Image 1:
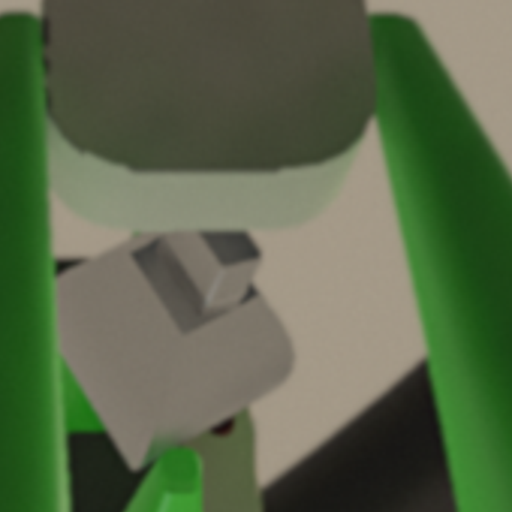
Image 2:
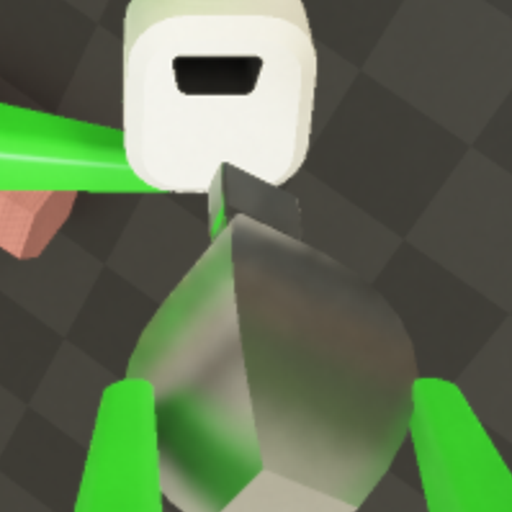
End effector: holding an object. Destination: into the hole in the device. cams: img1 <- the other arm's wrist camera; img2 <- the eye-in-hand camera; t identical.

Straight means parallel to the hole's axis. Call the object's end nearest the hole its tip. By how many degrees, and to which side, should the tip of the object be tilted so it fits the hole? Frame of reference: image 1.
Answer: 3.7° to the left

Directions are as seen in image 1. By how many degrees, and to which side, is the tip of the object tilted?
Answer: 3.7° to the right

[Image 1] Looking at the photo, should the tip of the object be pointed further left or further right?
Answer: It should be pointed further left.

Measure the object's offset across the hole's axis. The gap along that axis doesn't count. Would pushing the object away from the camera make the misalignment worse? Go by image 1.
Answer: Yes

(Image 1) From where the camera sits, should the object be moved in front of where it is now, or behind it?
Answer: in front

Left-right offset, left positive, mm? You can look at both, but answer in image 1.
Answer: 0.8 mm

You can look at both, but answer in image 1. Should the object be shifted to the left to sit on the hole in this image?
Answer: No

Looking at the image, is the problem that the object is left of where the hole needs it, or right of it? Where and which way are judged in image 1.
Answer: It's left of it.

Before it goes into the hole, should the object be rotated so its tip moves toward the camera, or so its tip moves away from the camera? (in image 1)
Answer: It should be rotated so its tip moves toward the camera.
